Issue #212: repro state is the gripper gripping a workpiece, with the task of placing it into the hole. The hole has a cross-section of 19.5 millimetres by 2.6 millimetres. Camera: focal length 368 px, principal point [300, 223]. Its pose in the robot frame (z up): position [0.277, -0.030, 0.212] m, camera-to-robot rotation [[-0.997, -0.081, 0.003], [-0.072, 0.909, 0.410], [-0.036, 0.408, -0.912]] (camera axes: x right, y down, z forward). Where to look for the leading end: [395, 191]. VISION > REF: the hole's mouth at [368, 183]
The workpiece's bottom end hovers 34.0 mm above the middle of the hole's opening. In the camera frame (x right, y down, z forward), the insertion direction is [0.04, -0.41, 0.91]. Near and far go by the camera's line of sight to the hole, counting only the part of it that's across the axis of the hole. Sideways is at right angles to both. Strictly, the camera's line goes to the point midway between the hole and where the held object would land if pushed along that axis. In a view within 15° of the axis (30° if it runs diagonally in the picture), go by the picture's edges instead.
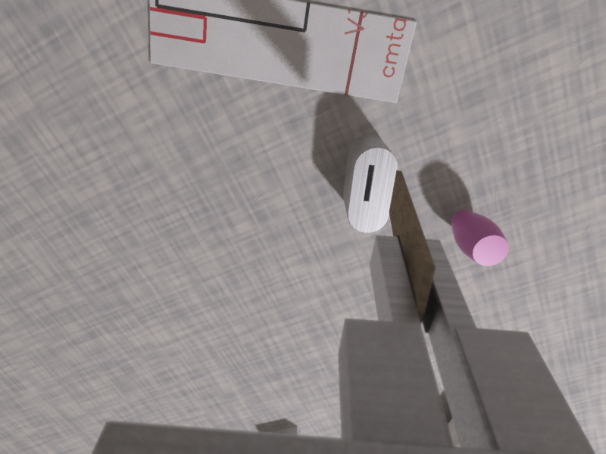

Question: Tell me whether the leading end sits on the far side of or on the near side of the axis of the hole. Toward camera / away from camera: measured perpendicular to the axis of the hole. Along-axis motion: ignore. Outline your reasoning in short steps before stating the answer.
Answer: Leading end at [395, 191], hole at [368, 183]
Gap along the axis ≈ 34.0 mm
Pushed straight in, it lands at [381, 169]
Its miss has a component of 6.0 px to the near side
Scale that way ≈ 1.82 px/mm
Offset = 6.0 / 1.82 = 3.3 mm
=> near side

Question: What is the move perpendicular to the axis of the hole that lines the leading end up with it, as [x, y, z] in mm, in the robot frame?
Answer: [5.5, 7.7, 0.0]

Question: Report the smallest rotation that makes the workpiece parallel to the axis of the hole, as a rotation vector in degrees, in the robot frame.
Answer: [1, -6, 0]

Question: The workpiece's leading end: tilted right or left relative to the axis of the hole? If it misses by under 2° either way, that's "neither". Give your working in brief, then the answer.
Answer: Leading end at [395, 191]
50 mm back along its center line: [408, 245]
If it were straight, that would be at [427, 245]
The difference has a component of 17.1 px left
At about 3.38 px/mm, that's 17.1 / 3.38 = 5.1 mm
Its rear end leans asin(5.1 / 50) = 6° that way, so its leading end points right
=> right

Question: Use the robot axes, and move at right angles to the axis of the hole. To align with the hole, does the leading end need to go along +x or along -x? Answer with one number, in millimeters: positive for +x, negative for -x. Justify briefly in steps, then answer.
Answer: Move right ≈ -8.9 mm, along [-0.83, -0.56, 0.00]
Move to the far side ≈ 3.3 mm, along [-0.56, 0.83, 0.00]
x: -8.9 × -0.83 + 3.3 × -0.56 = 5.5 mm
=> 5.5

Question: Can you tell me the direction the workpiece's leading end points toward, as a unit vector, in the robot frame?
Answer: [-0.11, -0.01, -0.99]

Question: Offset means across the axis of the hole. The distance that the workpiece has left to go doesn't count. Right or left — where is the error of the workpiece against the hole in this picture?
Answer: Right
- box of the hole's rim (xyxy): [363, 165, 374, 201]
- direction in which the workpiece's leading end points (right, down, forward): [0.15, -0.41, 0.90]
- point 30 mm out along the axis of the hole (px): [377, 204]
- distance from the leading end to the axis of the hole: 9.5 mm
